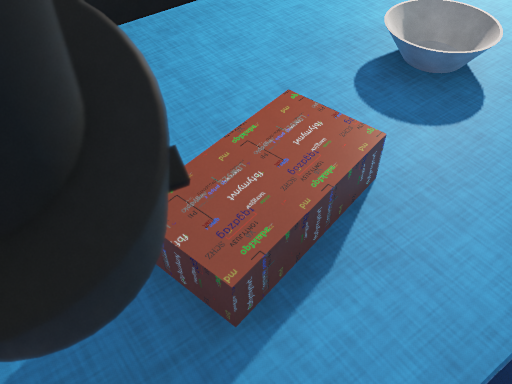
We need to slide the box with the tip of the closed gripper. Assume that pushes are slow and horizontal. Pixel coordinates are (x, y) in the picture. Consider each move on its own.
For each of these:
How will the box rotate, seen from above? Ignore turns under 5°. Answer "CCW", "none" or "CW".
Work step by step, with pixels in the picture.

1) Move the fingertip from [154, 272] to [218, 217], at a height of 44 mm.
Center of mass: [265, 191]
Looking along the push, its line passes 3 mm left of the center of mass.
That leaves almost no lever to turn it.
Answer: none

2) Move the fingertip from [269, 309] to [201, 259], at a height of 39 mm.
Center of mass: [265, 191]
Looking along the push, its line passes 95 mm left of the center of mass.
Pushing on the left turns it clockwise.
Answer: CW

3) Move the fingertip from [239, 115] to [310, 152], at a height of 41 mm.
Center of mass: [265, 191]
Looking along the push, its line passes 58 mm left of the center of mass.
Pushing on the left turns it clockwise.
Answer: CW
